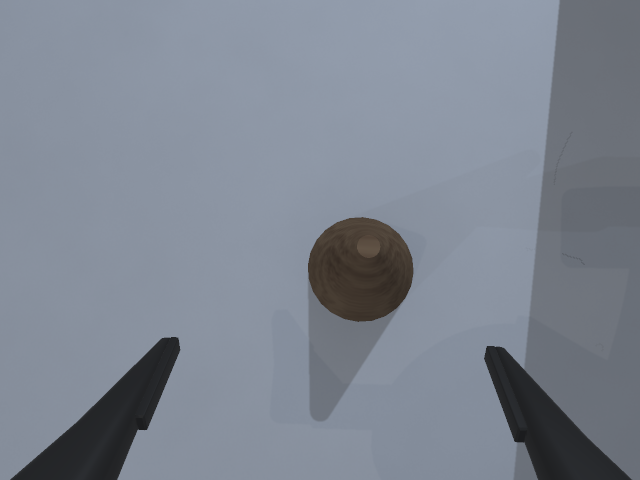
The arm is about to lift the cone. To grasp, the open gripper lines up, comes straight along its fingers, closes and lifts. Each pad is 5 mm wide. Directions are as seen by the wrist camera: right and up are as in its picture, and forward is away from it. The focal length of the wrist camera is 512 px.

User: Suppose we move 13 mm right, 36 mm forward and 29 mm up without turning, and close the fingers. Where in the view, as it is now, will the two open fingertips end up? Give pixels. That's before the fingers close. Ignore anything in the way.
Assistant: (242, 246) and (489, 251)

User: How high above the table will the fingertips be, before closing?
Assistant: 26 mm

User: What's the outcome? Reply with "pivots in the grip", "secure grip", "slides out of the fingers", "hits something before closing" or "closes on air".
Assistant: secure grip

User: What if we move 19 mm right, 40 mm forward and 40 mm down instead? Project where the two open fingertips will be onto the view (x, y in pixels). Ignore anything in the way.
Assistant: (259, 428) and (501, 436)
